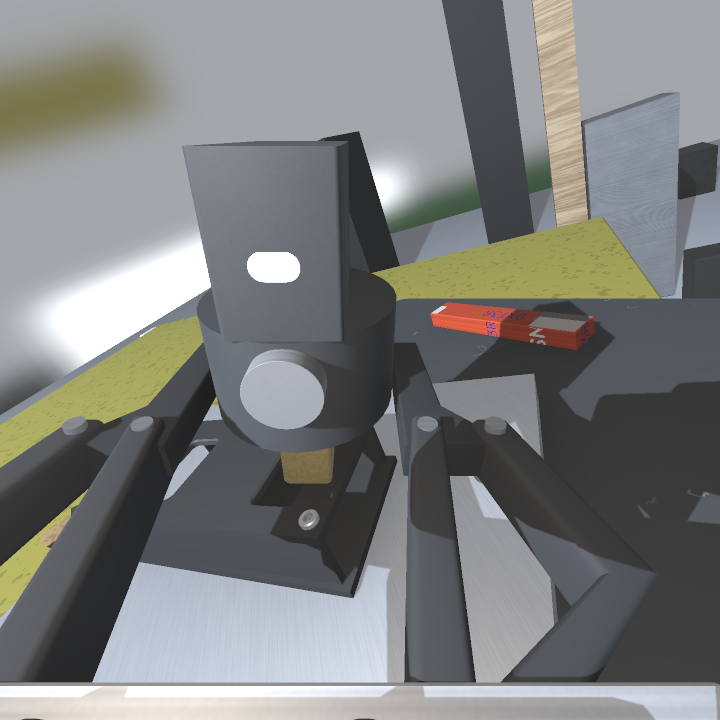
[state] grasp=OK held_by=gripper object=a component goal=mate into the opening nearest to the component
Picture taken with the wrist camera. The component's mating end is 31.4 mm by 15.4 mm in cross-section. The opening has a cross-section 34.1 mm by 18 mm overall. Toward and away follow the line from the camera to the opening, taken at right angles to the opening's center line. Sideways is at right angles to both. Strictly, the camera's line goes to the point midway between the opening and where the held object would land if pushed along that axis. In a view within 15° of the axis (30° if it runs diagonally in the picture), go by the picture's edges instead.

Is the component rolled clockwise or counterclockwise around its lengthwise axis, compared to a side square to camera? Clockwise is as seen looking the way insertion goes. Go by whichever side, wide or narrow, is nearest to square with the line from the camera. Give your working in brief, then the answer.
Across its tip, its midline runs from (292, 450) to (333, 450)
Square to the camera, that would run from (292, 452) to (333, 447)
So it's rolled about 9° clockwise
Answer: Clockwise
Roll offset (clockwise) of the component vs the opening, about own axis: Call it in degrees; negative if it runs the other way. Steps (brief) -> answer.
Across its tip, its midline runs from (292, 450) to (333, 450)
Matched to the opening, that would run from (294, 445) to (332, 455)
So it's rolled about 19° counterclockwise
Answer: -19
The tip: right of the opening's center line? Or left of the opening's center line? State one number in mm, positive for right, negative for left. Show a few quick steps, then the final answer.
Tip at (313, 450), opening at (292, 466)
Gap along the axis ≈ 7.2 mm
Pushed straight in, it lands at (320, 464)
Its miss has a component of 26.1 px right
Scale that way ≈ 2.81 px/mm
Offset = 26.1 / 2.81 = 9.3 mm
Answer: 9.3
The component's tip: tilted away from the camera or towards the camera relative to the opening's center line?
Away
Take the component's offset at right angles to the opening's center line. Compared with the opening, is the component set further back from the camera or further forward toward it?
Further forward
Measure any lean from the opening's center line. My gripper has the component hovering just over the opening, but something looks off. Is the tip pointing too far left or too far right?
Too far left.
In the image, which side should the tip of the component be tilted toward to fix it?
Right
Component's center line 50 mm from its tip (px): (302, 320)
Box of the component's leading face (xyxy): [285, 422, 336, 483]
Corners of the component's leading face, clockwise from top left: (298, 422), (336, 422), (331, 483), (285, 483)
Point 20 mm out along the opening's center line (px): (268, 425)
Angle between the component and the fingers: 90 deg
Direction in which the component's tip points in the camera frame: [0.00, 0.86, 0.51]
